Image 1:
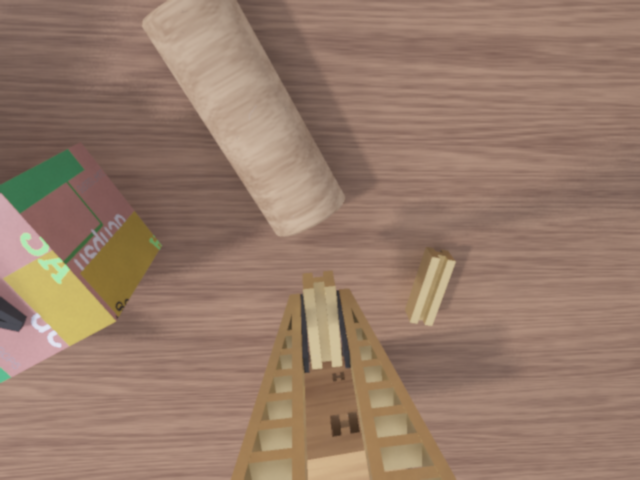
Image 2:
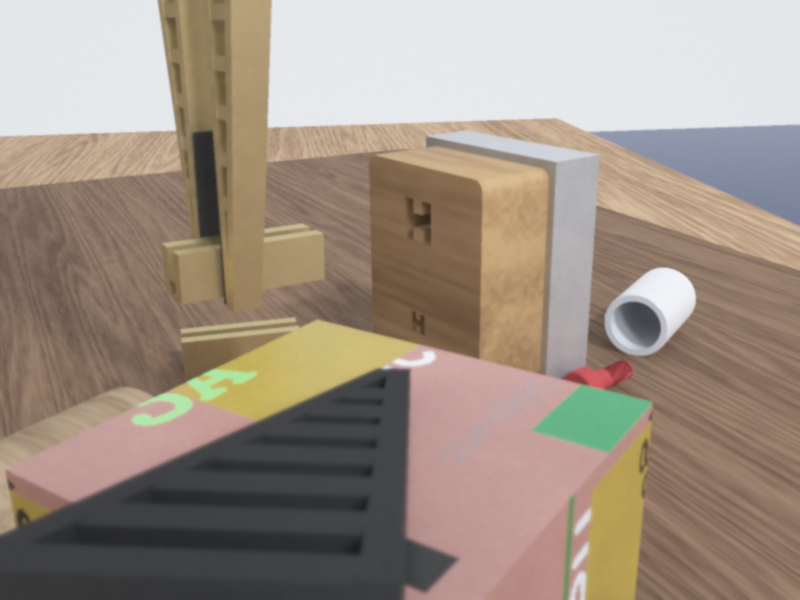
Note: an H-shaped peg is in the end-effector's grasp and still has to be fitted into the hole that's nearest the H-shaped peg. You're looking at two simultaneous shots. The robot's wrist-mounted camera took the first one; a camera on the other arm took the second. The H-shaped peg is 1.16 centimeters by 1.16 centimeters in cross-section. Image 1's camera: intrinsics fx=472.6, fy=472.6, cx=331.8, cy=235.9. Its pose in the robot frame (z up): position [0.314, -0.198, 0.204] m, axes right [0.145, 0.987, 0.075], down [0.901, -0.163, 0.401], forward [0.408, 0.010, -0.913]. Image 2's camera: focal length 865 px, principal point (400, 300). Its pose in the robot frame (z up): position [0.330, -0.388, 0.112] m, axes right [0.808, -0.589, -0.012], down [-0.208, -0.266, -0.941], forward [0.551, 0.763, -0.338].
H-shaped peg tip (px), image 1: (326, 357)
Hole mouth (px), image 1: (344, 423)
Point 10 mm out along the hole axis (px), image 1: (341, 406)
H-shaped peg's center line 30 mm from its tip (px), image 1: (319, 294)
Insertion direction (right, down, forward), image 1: [0.15, 0.90, 0.41]
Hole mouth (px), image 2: (417, 221)
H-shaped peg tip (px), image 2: (313, 250)
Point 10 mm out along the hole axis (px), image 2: (387, 227)
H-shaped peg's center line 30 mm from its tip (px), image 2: (198, 269)
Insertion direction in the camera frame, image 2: [0.81, -0.21, 0.55]
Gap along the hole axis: 35 mm
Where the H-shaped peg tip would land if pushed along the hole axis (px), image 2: (423, 228)
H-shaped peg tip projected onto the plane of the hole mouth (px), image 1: (338, 422)

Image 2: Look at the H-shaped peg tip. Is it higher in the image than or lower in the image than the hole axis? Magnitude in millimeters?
Lower, 2 mm

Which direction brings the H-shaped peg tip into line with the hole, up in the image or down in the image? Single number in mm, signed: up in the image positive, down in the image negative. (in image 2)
+2

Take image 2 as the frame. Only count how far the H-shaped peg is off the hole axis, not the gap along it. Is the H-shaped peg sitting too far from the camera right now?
No

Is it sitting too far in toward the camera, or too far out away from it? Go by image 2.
Too far in toward the camera

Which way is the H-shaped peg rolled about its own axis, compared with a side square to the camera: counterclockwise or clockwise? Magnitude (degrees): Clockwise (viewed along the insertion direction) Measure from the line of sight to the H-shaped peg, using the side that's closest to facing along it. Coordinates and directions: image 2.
Clockwise, 17.5 degrees

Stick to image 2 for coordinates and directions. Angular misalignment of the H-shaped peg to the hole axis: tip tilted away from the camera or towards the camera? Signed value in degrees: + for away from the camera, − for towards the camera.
-3.4

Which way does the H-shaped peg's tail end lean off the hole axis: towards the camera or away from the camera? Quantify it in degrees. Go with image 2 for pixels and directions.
Away, 3.4 degrees

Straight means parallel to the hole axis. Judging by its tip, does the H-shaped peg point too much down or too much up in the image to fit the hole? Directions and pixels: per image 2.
down

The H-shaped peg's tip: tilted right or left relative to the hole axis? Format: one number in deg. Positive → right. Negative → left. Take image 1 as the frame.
-3.9

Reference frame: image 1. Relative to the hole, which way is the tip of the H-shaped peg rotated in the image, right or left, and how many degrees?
Left, 3.9 degrees
